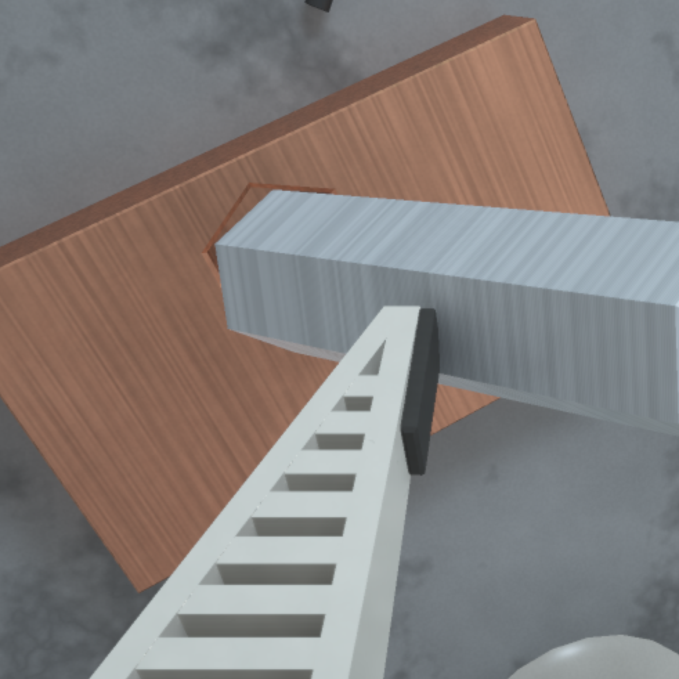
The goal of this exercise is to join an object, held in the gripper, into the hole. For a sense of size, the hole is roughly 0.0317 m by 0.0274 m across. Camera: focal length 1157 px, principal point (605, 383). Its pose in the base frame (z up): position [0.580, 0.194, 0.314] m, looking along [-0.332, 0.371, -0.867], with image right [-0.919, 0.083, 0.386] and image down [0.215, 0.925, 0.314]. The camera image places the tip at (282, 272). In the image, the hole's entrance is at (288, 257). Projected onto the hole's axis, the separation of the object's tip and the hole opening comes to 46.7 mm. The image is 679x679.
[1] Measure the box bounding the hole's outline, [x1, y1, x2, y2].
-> [212, 188, 361, 322]

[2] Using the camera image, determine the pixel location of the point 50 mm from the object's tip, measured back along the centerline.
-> (499, 305)

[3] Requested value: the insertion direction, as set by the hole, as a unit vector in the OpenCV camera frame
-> [-0.39, -0.31, 0.87]

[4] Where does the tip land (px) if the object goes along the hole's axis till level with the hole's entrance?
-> (248, 218)

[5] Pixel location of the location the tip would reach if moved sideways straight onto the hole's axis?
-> (329, 317)

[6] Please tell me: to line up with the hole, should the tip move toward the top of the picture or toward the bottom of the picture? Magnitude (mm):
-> Down, 8.6 mm

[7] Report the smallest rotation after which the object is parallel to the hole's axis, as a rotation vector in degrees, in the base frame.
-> [-1, 28, 0]

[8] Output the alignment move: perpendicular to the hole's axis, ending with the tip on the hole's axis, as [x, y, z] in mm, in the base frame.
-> [-6.3, 9.2, 0.0]

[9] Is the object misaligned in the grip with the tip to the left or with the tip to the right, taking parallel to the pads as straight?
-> Left

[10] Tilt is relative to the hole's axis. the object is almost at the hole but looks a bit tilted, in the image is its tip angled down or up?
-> its tip is angled down.

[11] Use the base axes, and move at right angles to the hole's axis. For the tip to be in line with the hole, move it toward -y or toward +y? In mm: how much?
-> +y, 9.2 mm

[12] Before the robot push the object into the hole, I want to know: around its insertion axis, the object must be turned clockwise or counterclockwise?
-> Counterclockwise

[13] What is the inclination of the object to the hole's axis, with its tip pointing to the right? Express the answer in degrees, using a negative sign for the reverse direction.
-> -28

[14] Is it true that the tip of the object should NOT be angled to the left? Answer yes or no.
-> yes

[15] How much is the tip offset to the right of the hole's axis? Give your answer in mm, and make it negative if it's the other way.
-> -7.1
